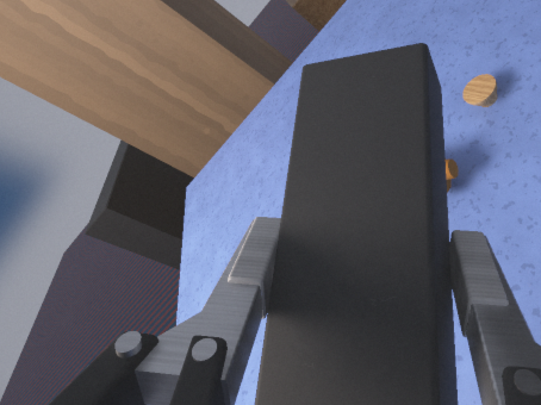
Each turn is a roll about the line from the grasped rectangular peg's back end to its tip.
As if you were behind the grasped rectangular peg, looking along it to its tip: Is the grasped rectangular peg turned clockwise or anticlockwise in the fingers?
anticlockwise
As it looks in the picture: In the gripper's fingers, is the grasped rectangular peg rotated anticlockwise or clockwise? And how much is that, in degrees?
anticlockwise, 19°
